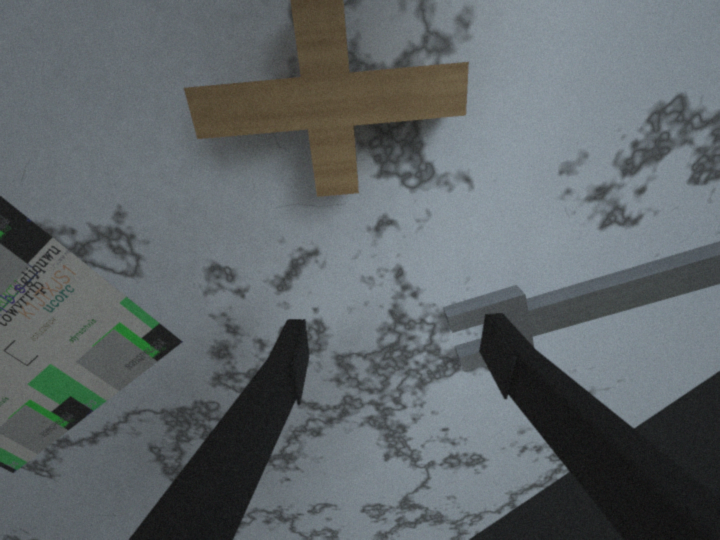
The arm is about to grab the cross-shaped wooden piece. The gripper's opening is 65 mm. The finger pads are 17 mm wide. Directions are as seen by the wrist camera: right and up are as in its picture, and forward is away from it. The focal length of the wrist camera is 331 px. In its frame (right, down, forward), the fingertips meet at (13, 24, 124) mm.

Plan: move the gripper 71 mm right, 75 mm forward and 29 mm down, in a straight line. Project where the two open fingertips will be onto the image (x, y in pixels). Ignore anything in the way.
(445, 360) and (554, 357)

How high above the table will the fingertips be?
22 mm

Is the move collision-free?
Yes

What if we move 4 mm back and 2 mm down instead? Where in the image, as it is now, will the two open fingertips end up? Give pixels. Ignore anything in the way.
(306, 346) and (485, 341)

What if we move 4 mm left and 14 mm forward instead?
(303, 331) and (460, 326)

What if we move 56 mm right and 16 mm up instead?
(458, 295) and (631, 290)

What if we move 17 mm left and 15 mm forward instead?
(272, 330) and (428, 326)
